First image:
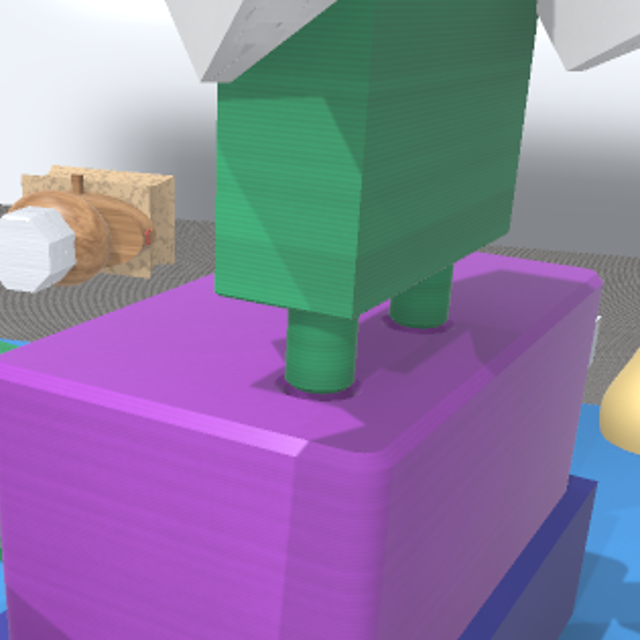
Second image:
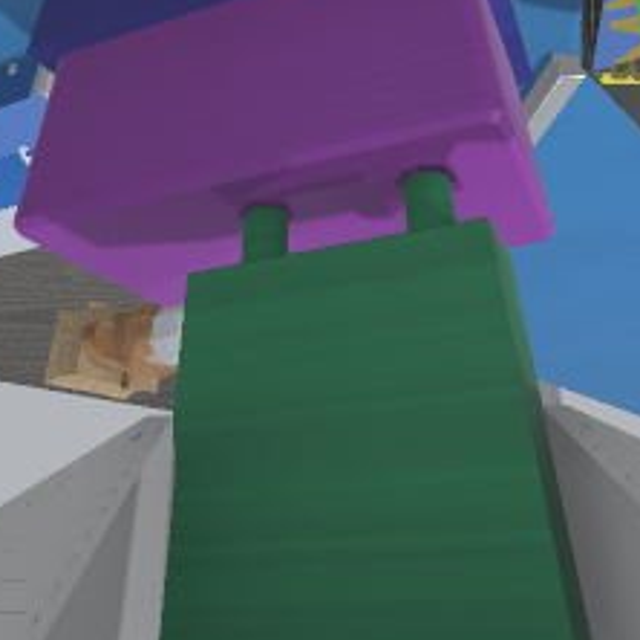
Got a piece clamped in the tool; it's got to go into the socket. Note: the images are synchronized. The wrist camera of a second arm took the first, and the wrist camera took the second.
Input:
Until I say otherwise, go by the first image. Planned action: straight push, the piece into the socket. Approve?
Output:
Yes. It's lined up and straight, so slide it straight in.

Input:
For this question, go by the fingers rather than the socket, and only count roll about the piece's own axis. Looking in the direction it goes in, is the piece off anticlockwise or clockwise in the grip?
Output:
anticlockwise

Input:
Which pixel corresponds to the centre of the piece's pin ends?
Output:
(372, 349)

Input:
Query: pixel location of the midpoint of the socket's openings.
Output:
(372, 351)

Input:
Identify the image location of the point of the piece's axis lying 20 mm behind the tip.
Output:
(387, 175)

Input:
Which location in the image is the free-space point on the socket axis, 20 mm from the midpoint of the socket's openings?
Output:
(386, 177)

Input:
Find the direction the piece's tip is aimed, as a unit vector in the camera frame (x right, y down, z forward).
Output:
[-0.03, 0.90, 0.44]

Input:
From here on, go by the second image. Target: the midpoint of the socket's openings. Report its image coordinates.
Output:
(343, 196)

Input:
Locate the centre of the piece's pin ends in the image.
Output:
(342, 197)

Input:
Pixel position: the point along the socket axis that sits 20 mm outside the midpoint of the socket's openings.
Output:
(350, 329)

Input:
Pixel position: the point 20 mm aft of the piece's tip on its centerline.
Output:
(349, 330)

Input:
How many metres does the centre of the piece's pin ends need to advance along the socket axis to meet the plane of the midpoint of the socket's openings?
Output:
0.000 m

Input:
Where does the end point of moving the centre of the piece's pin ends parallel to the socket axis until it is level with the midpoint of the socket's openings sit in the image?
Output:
(342, 197)

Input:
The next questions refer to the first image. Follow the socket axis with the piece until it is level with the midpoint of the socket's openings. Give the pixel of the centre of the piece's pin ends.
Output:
(372, 350)
